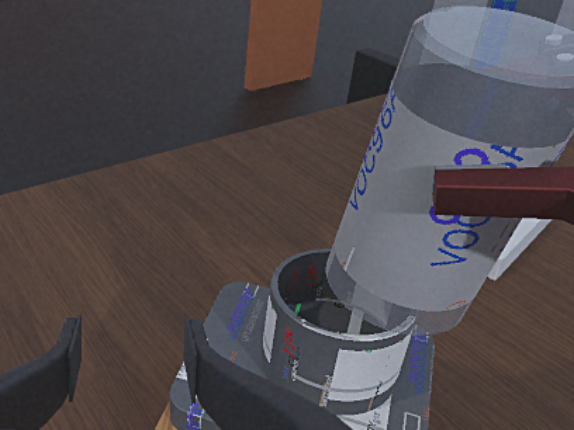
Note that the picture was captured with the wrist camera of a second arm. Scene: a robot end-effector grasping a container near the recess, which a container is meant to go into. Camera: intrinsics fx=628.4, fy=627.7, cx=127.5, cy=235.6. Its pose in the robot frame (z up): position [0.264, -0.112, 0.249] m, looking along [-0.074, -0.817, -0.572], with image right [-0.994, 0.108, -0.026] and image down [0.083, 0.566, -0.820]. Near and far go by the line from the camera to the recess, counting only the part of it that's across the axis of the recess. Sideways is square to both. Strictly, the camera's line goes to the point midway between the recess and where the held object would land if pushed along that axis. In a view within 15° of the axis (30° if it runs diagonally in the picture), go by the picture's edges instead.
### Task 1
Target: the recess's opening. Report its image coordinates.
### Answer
[343, 289]
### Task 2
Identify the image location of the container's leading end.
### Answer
[392, 287]
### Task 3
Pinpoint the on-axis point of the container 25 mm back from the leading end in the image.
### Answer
[418, 232]
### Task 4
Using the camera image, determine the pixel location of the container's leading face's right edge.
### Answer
[456, 309]
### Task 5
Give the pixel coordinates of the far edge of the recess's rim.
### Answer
[353, 254]
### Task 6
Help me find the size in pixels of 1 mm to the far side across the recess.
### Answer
1.6
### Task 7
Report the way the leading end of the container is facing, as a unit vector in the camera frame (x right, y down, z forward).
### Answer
[-0.06, 0.76, 0.65]
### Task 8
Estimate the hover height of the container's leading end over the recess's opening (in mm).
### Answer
13
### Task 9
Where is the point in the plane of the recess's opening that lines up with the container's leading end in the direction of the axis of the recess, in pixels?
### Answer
[384, 315]
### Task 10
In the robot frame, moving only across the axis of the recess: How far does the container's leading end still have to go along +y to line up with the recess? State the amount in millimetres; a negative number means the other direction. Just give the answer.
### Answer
-16
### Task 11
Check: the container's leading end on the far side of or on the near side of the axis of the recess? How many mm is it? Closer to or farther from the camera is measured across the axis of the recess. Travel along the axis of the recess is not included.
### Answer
9 mm to the near side
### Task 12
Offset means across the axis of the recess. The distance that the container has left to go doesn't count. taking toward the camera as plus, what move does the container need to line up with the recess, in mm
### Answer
-9 mm
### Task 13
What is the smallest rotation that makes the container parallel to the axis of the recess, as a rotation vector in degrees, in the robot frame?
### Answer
[6, 4, 0]
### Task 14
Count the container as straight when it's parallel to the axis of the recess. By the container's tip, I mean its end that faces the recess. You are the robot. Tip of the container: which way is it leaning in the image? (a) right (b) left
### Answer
b
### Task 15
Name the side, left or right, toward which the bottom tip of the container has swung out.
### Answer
left
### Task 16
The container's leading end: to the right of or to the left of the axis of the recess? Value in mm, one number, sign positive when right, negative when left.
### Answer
16
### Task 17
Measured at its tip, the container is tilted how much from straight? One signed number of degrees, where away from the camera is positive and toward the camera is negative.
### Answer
+3.1°
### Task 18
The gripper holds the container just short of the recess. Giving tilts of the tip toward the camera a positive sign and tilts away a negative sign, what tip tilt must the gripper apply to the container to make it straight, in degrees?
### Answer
+3.1°
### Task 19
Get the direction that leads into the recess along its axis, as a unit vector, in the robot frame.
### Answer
[0.00, 0.00, -1.00]
